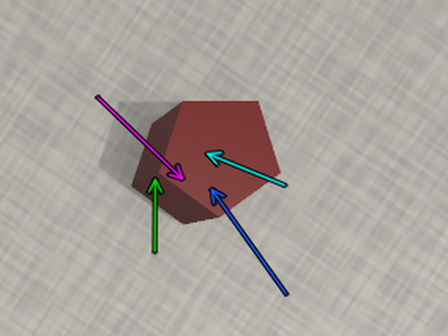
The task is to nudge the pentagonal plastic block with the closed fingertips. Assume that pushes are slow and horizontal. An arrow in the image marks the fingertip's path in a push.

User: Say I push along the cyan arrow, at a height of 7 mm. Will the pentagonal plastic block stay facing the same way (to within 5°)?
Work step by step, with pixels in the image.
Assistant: The push goes from (285, 185) to (207, 153).
In the image, it goes mostly left.
The center of mass is at (200, 161). Projected to the push's height, it's at (189, 166).
The push's line passes above the center of mass.
Pushing left, above the center of mass, turns it counterclockwise.
Answer: No
